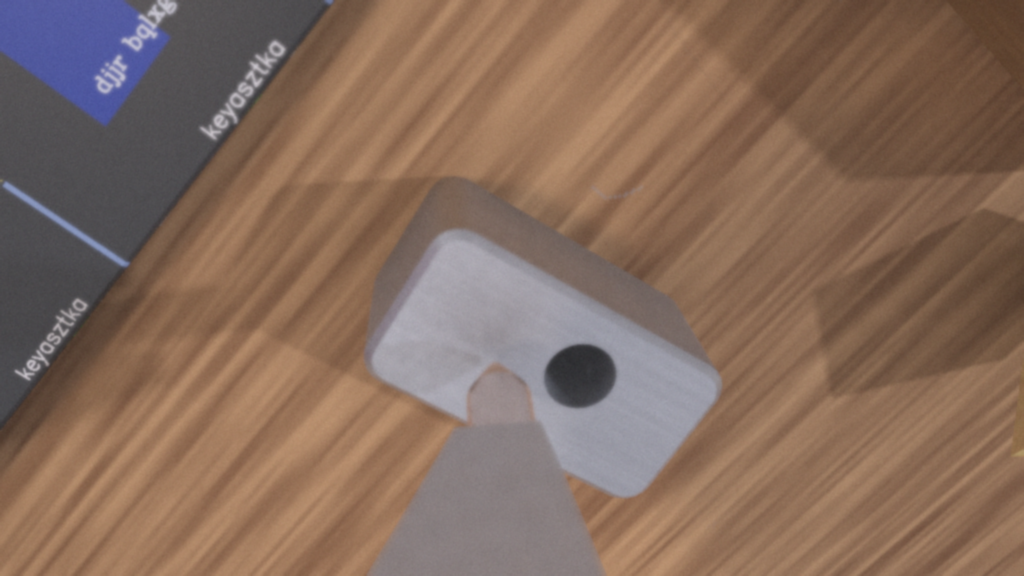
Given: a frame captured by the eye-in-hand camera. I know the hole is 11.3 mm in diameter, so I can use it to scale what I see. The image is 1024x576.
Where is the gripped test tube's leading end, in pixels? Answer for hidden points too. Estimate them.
(495, 368)
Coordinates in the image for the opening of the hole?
(580, 376)
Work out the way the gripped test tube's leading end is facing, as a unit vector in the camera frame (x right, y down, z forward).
[-0.07, -0.44, 0.89]
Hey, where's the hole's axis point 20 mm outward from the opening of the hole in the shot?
(603, 449)
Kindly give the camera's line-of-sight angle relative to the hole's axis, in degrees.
30°
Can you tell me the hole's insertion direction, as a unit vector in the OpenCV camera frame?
[-0.08, -0.39, 0.92]
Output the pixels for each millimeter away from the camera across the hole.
5.6
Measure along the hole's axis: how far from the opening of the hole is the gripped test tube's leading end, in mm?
3.1 mm
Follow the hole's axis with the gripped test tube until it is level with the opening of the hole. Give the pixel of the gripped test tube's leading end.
(494, 358)
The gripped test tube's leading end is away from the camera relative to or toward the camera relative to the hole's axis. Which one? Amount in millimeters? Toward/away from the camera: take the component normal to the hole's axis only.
toward, 6.4 mm
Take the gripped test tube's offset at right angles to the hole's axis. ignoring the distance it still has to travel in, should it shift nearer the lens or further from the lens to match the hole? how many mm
further from the lens, 6.4 mm
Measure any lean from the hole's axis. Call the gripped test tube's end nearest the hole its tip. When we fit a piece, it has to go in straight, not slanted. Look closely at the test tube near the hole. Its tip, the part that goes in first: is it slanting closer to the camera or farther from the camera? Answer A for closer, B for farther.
A
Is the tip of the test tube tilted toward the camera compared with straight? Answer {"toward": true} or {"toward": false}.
{"toward": true}
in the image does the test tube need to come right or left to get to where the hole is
right
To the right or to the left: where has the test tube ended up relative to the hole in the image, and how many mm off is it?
To the left, 12.2 mm
